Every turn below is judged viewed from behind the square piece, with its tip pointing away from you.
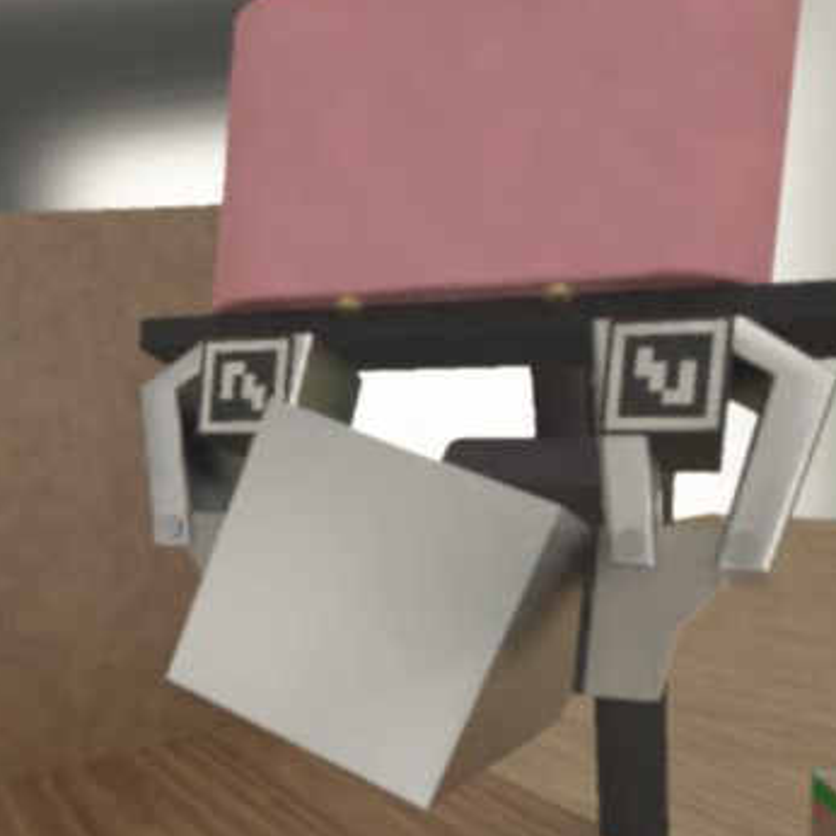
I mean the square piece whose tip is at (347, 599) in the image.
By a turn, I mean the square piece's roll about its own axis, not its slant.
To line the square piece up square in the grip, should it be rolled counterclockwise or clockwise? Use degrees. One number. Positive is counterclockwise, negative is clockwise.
-19.2
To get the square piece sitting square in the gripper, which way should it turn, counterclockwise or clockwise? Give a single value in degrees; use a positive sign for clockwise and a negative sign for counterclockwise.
+19.2
